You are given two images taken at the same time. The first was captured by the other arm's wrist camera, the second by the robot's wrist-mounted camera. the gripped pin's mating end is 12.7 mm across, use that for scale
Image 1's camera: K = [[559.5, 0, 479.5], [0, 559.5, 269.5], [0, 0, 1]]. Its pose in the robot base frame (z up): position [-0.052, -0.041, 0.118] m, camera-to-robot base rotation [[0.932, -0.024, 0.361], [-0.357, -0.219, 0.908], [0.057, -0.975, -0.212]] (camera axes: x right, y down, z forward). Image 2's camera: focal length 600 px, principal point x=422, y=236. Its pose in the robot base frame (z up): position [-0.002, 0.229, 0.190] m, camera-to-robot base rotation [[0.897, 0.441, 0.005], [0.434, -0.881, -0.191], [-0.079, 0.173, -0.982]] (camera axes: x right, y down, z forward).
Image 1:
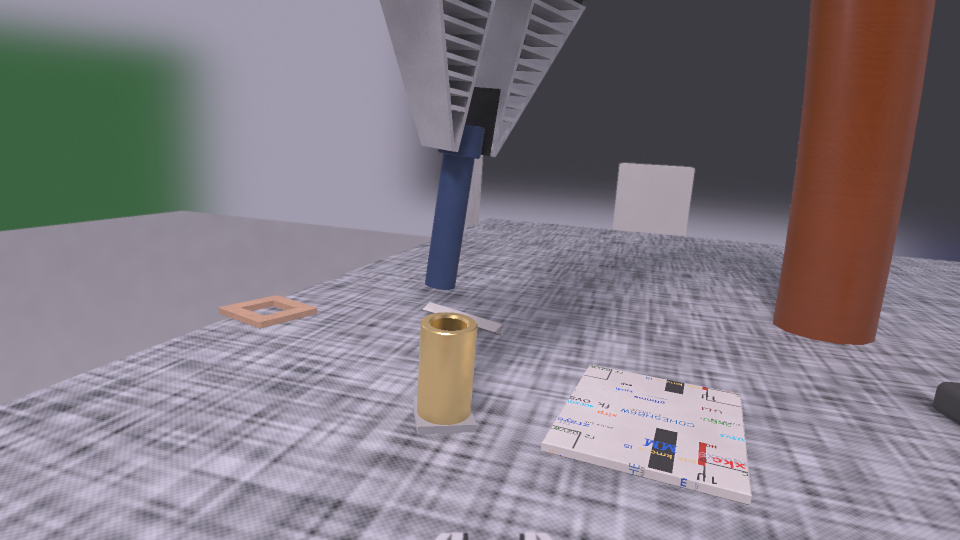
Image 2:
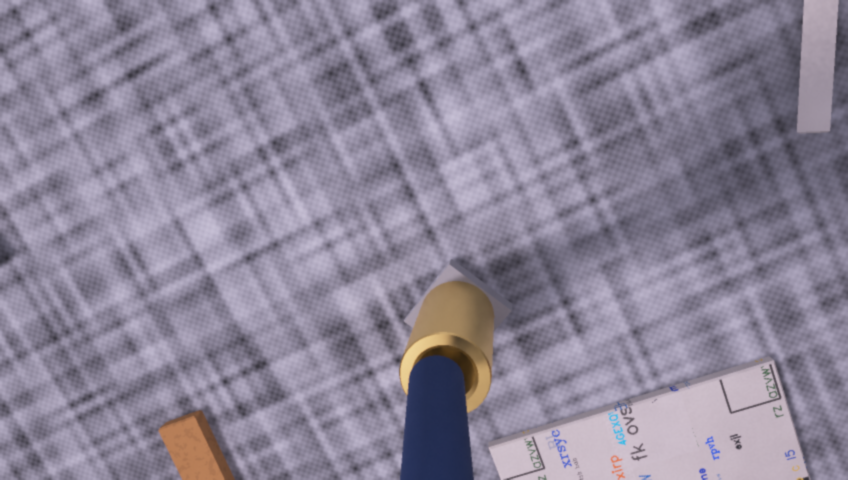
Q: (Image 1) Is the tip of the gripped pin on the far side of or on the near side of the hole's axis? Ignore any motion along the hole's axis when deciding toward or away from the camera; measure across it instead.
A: Far side
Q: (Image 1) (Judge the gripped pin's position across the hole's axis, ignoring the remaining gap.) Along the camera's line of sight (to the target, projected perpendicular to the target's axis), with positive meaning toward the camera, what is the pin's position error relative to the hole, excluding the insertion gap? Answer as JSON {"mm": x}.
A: {"mm": -4.1}
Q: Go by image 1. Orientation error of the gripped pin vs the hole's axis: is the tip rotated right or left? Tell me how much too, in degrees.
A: 5° left
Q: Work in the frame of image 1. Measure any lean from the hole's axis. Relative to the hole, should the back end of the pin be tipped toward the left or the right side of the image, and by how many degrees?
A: Toward the left side, 5 degrees
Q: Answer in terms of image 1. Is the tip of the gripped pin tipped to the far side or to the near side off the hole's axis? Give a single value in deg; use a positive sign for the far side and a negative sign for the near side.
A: -4
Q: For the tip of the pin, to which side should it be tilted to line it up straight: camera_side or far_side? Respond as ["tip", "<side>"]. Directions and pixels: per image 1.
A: ["tip", "far_side"]
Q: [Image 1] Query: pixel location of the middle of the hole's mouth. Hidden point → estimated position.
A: x=449, y=322
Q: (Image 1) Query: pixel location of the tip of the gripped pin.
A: x=439, y=285
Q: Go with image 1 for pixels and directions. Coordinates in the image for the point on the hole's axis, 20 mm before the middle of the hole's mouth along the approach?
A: x=452, y=277
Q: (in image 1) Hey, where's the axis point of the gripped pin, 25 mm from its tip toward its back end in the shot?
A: x=448, y=226
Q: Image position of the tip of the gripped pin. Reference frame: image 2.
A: x=436, y=380
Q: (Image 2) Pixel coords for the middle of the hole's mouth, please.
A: x=444, y=376
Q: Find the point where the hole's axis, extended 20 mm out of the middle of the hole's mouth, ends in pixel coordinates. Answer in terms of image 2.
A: x=436, y=417
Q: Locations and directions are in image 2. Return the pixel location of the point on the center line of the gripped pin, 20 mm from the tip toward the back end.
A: x=436, y=430
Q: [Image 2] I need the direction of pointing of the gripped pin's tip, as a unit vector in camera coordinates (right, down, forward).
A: [0.02, -0.25, 0.97]
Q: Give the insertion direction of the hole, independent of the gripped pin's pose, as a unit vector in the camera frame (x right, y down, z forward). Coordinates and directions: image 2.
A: [0.13, -0.24, 0.96]
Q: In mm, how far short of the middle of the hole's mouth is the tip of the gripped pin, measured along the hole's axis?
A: 14.7 mm
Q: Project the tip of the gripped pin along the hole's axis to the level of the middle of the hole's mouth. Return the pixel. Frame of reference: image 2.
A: x=442, y=353
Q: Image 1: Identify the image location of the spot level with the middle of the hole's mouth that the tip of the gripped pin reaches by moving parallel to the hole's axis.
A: x=438, y=318
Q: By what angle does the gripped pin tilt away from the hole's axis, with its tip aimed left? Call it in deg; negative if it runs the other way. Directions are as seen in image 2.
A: 6
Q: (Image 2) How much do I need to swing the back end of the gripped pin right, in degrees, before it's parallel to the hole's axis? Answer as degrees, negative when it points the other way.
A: -6
